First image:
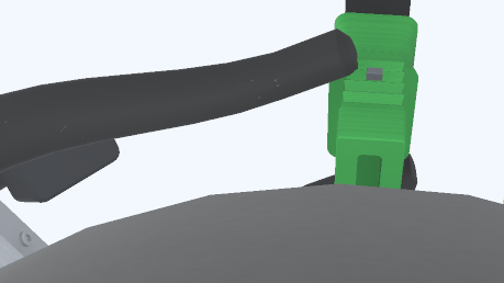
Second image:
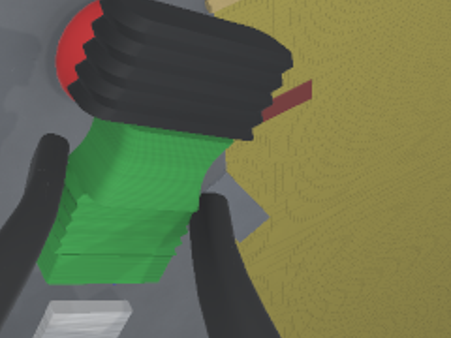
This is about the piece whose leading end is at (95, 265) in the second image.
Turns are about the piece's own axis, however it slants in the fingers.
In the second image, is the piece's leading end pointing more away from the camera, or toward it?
away

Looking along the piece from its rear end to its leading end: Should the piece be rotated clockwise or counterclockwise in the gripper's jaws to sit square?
clockwise

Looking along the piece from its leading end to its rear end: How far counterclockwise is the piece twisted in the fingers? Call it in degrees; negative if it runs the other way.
-25

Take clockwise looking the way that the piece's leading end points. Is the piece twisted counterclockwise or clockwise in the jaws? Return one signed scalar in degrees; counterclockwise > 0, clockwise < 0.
25

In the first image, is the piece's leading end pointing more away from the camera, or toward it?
toward
